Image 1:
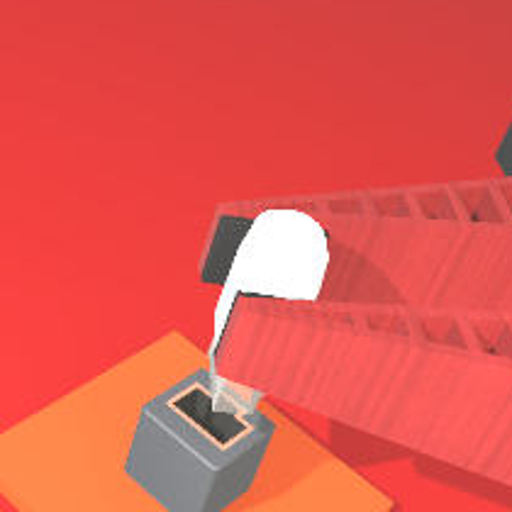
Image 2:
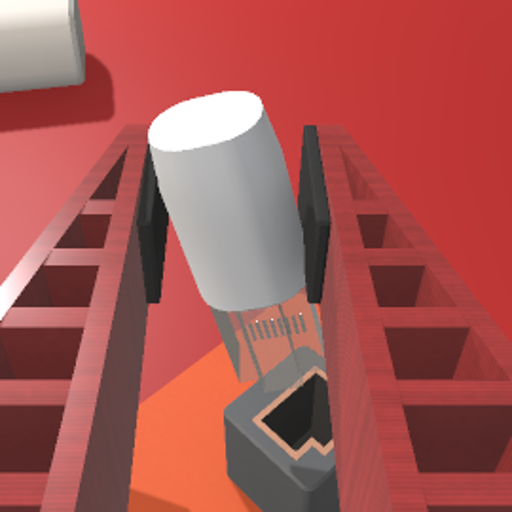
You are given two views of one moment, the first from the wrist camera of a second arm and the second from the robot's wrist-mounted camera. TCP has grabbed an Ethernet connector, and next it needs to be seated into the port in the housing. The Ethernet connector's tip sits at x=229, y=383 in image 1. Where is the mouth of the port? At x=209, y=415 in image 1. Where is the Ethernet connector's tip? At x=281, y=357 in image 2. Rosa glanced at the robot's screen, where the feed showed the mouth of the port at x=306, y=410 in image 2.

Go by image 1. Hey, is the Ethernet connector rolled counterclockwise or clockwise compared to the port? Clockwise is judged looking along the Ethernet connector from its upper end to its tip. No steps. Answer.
clockwise
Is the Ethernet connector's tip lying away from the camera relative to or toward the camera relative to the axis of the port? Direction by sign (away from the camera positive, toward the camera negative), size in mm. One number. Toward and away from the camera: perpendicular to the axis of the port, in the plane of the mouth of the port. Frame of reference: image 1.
-3.6
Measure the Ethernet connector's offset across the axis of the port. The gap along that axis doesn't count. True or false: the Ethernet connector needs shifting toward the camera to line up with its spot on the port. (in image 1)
False
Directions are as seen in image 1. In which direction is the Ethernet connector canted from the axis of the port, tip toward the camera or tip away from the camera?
away
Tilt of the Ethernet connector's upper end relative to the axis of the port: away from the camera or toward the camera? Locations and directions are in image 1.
toward
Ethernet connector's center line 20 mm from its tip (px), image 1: x=258, y=315
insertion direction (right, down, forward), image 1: [-0.18, 0.73, 0.66]
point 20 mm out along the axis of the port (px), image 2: x=313, y=318
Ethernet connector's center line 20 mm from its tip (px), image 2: x=246, y=246
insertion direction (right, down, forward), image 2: [0.02, 0.77, 0.63]
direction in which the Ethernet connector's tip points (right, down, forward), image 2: [0.25, 0.78, 0.57]
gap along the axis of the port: 12.2 mm
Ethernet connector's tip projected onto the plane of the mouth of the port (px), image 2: x=280, y=410
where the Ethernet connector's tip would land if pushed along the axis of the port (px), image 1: x=211, y=431
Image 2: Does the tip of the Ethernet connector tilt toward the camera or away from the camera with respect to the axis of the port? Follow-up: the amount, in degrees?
toward, 2°
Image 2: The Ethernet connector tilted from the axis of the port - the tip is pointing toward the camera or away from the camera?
toward
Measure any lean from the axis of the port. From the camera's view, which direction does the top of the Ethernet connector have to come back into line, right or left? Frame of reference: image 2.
Right
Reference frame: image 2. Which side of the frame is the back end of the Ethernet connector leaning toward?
Left
